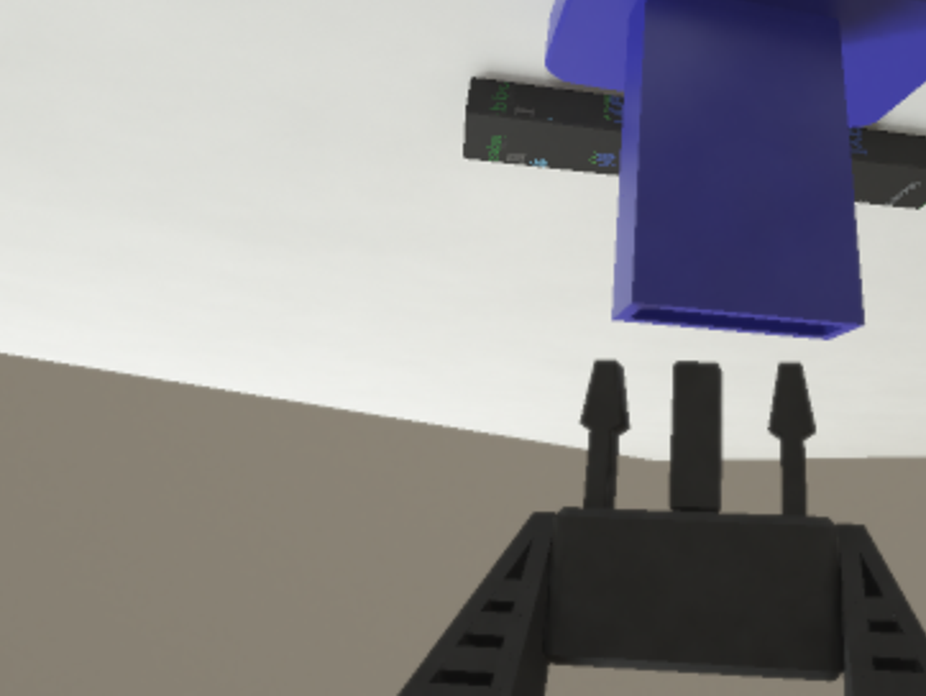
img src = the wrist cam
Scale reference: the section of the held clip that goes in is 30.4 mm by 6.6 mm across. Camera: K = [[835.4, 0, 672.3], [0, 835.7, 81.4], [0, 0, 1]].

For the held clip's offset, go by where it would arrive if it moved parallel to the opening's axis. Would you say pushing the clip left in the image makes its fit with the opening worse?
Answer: Yes

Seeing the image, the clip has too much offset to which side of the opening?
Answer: The left

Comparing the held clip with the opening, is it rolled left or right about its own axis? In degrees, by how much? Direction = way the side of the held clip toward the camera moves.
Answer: Left, 24°

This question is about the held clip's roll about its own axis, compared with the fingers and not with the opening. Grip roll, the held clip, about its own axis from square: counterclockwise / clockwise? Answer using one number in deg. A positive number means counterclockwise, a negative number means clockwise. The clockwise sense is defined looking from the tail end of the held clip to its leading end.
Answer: 0

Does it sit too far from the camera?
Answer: No.
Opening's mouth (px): (737, 322)
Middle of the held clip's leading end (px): (698, 365)
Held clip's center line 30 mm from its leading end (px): (693, 631)
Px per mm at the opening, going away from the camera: 1.5
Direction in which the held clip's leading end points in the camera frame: [0.04, -0.88, 0.48]
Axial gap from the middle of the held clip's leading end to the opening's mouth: 7.8 mm
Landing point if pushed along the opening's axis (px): (699, 306)
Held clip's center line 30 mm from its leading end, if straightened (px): (696, 631)
